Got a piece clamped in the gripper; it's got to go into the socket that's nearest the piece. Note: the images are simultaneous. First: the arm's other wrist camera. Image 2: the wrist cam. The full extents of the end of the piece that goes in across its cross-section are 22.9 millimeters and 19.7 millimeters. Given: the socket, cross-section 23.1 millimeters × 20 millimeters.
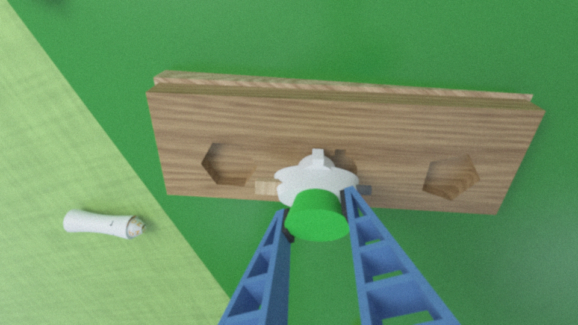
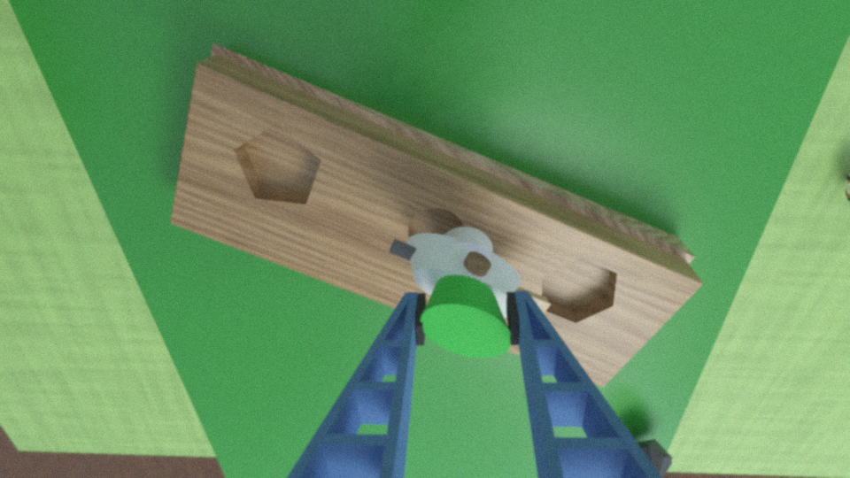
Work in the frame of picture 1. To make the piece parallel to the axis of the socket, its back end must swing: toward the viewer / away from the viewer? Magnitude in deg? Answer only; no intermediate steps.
0°
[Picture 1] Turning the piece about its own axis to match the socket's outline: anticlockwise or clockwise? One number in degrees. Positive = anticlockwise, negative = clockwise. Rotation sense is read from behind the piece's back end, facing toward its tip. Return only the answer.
0
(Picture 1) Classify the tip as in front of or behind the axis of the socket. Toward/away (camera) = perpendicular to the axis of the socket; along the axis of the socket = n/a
In front
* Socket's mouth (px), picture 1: (337, 171)
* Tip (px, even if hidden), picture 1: (316, 170)
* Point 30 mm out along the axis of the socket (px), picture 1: (342, 208)
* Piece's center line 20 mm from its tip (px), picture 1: (316, 193)
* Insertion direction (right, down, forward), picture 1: [0.07, -0.51, 0.86]
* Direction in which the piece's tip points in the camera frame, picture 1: [0.07, -0.51, 0.86]
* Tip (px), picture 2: (464, 249)
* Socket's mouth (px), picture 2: (436, 233)
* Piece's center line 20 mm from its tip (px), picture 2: (465, 284)
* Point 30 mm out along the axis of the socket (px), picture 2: (432, 285)
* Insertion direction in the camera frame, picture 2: [0.07, -0.51, 0.86]
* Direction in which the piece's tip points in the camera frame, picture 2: [0.07, -0.51, 0.86]
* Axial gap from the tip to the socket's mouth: 0.0014 m
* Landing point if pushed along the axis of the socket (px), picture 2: (464, 247)
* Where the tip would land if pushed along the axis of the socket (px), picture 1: (316, 168)
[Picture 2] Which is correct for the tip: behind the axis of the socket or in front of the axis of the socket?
Behind
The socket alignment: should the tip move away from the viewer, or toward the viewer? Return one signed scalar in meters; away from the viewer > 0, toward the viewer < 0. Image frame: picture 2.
-0.0056
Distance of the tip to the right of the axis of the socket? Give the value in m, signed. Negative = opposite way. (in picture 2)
0.0100
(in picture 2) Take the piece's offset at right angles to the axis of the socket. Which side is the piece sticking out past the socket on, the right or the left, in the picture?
right
